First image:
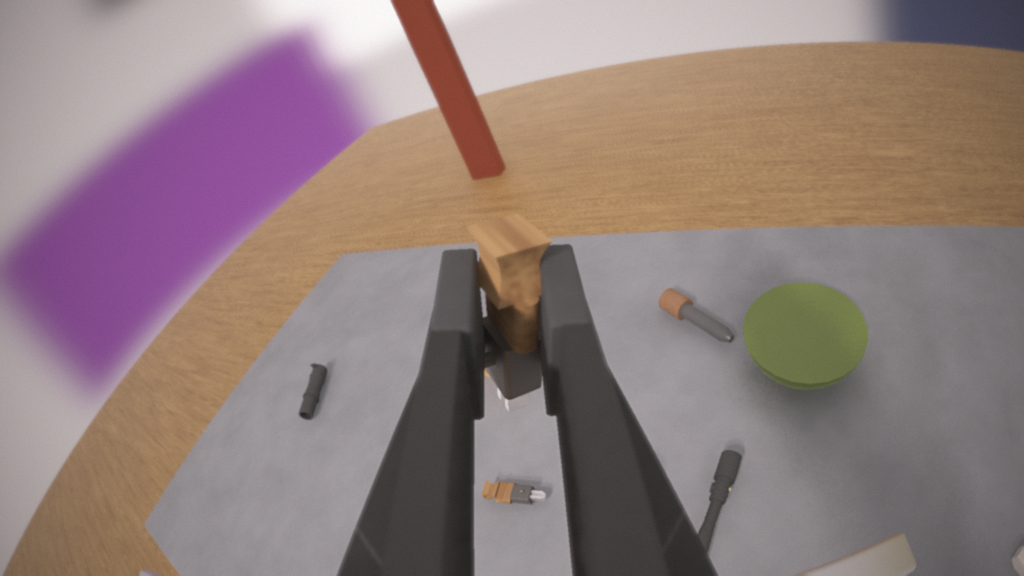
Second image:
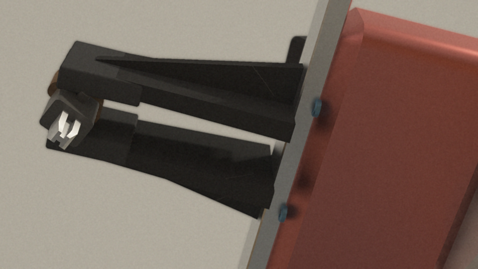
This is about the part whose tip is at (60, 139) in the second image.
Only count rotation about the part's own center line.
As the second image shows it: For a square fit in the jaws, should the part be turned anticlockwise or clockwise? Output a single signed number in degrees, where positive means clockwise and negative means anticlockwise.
-25
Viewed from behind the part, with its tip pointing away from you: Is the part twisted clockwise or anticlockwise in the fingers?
Anticlockwise
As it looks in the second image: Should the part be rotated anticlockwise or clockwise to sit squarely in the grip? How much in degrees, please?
25 degrees anticlockwise
